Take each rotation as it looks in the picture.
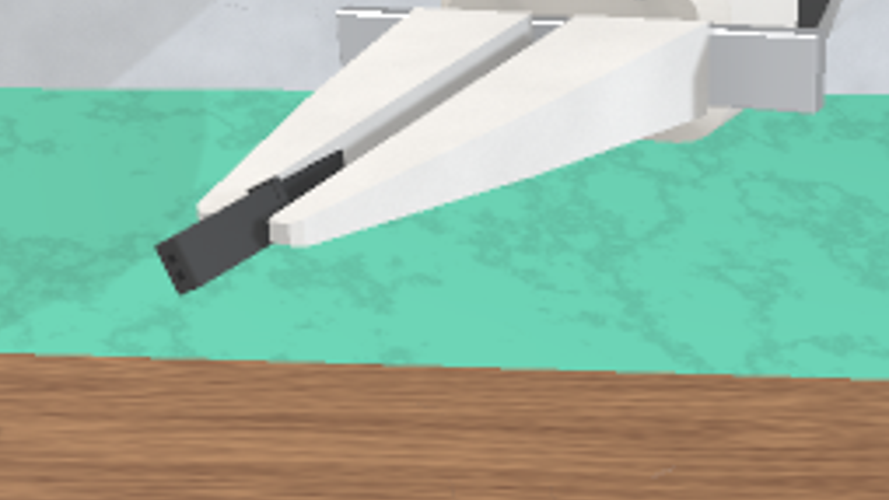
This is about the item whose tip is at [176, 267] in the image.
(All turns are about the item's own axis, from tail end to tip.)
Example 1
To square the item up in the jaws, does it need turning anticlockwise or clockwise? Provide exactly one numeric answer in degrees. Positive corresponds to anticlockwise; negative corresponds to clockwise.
-25
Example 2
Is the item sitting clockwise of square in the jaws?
No
